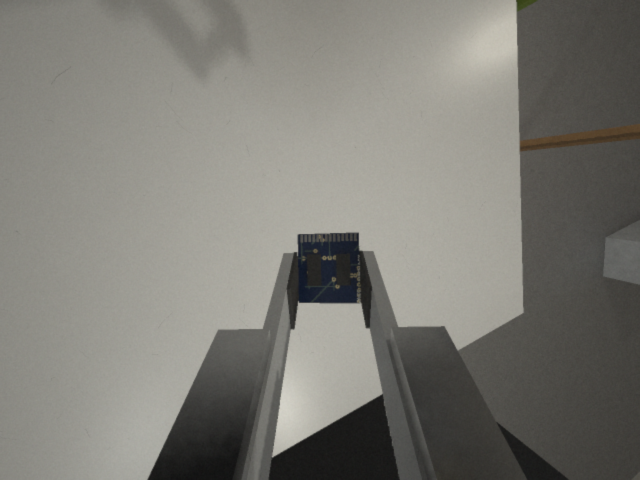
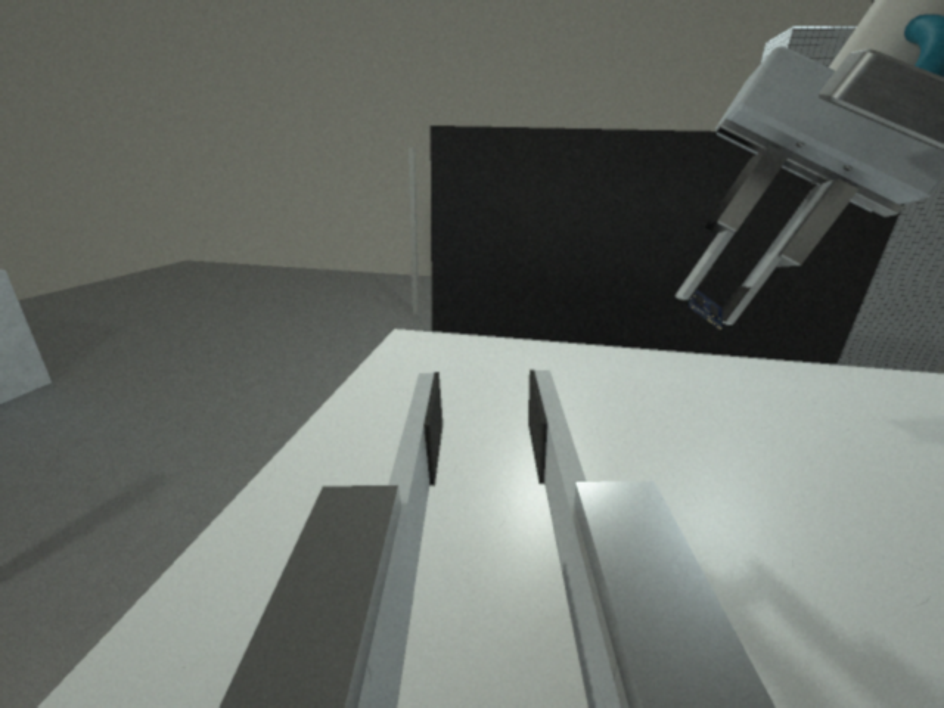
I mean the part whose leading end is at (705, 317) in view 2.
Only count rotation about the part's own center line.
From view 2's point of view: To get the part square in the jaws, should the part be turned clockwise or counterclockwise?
counterclockwise
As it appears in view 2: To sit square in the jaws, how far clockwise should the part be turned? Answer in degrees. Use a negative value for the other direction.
-7
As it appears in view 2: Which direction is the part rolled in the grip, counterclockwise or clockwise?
clockwise
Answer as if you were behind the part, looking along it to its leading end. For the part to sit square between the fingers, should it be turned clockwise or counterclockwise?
clockwise
